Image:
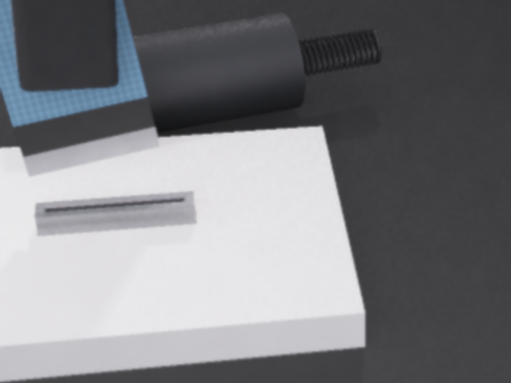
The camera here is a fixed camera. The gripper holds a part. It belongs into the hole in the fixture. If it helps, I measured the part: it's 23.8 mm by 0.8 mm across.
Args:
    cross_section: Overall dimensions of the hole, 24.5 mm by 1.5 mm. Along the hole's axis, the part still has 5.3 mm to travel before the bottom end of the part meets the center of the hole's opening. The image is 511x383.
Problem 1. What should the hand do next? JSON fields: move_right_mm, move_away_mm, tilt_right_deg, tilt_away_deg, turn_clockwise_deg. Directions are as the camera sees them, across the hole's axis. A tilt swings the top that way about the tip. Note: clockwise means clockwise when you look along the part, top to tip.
{"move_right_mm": 2.5, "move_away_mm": -6.9, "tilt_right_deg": 7, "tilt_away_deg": -6, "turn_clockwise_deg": 7}
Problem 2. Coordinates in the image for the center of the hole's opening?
[115, 204]
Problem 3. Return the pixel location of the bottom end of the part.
[94, 161]
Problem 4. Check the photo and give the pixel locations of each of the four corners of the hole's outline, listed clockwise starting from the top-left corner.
[45, 207], [183, 196], [184, 200], [44, 211]
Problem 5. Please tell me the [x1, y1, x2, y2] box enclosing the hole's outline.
[44, 196, 184, 211]
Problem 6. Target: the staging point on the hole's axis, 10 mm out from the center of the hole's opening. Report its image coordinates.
[108, 156]
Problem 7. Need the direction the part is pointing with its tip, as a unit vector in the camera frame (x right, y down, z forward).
[0.11, 0.84, 0.53]
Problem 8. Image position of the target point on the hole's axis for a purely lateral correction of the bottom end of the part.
[111, 178]
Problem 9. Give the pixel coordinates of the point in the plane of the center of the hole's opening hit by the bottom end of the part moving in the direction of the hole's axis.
[98, 186]
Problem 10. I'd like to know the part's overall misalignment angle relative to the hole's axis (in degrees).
9 deg
